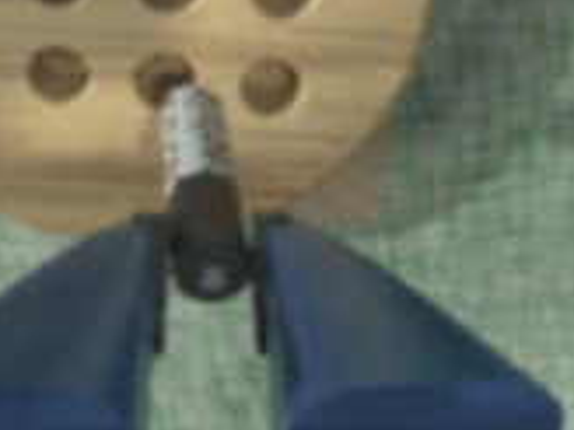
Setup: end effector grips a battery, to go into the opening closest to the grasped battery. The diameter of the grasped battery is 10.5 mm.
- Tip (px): [193, 112]
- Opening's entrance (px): [165, 82]
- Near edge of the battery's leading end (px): [194, 85]
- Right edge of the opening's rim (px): [197, 84]
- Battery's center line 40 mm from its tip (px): [210, 255]
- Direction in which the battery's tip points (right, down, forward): [-0.07, -0.52, 0.85]
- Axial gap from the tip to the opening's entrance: 10.9 mm
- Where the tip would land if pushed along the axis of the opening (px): [194, 83]
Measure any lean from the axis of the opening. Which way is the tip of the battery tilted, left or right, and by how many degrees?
Left, 4.2 degrees
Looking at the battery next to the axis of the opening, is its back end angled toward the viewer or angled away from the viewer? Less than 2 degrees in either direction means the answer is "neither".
neither
